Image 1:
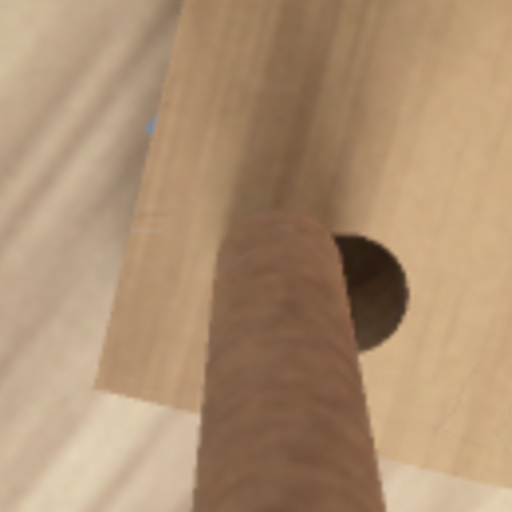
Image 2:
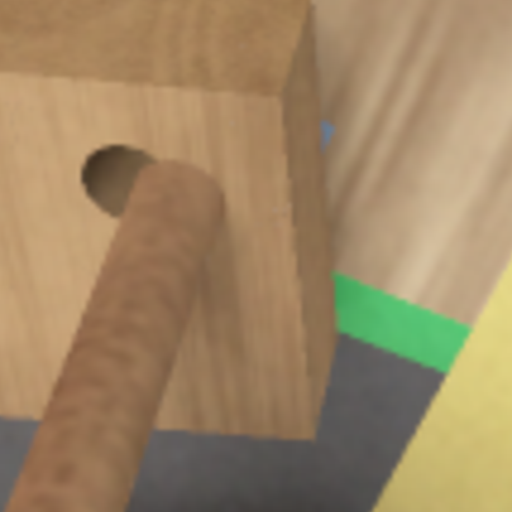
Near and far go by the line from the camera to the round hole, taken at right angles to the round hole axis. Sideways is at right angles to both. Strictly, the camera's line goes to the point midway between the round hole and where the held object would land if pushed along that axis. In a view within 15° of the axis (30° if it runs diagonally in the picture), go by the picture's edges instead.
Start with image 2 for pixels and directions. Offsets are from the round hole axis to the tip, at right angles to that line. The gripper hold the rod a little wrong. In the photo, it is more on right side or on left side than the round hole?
Right side

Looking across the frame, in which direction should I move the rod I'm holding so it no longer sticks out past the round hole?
To the left.

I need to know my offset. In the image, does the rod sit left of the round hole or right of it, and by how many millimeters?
Right of it, 4.9 mm

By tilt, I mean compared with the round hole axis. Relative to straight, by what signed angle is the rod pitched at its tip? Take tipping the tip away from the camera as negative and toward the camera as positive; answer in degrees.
+2.0°
